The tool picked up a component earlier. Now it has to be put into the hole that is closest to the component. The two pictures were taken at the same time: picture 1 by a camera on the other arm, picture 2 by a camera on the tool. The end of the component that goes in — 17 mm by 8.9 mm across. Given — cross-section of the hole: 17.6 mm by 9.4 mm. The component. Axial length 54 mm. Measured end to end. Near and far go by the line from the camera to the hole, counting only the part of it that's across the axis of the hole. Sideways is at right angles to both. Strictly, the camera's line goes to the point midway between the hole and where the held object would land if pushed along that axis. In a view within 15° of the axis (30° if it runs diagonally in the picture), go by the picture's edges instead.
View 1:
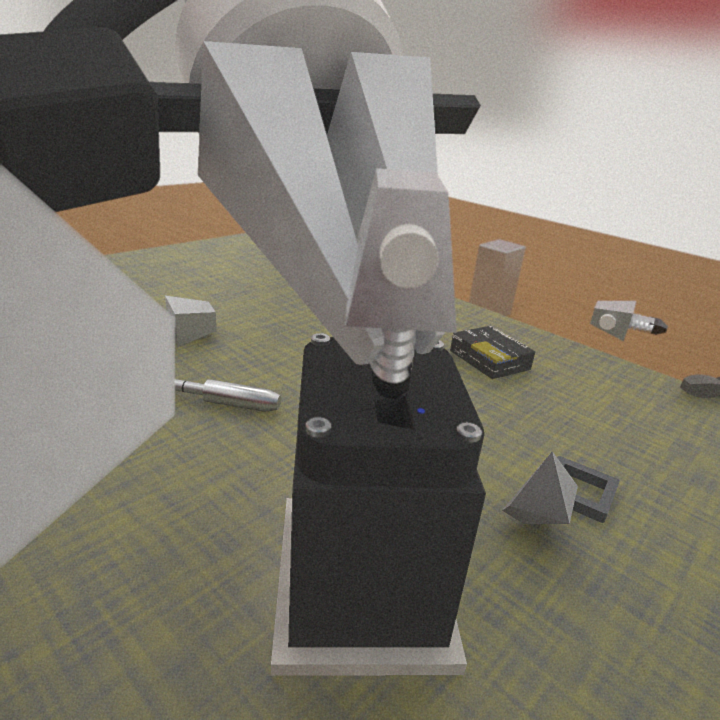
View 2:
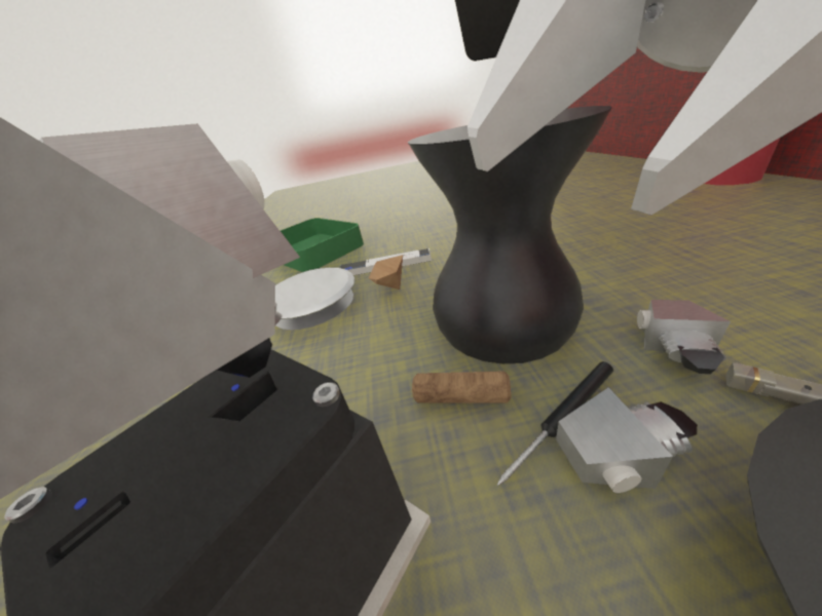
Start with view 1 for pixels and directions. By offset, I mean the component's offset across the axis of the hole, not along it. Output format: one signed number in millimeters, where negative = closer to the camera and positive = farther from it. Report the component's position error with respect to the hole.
-4.4
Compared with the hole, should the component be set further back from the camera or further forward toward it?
Further back
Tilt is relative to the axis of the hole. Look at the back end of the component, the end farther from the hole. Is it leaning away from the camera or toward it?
Toward it
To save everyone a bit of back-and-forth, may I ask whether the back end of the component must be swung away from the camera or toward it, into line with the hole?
Away
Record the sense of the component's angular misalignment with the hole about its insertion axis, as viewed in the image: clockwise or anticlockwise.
clockwise
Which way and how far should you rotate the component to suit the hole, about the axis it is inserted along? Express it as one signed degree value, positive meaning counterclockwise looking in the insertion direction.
+3°
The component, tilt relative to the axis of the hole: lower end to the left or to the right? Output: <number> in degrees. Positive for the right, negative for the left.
0
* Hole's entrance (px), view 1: (392, 410)
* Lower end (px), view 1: (386, 391)
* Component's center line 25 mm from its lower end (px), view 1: (396, 304)
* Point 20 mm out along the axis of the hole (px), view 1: (401, 346)
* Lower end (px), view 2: (254, 369)
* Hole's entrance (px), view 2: (250, 397)
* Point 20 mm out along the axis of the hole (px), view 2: (210, 342)
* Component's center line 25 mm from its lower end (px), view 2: (207, 286)
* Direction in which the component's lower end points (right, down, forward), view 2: [0.13, 0.84, 0.52]
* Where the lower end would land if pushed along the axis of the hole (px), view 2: (268, 391)
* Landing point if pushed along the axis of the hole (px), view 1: (383, 418)
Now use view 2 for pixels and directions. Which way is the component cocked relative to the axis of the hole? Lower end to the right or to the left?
Left
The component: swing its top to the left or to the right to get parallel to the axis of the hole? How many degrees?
Left, 2°
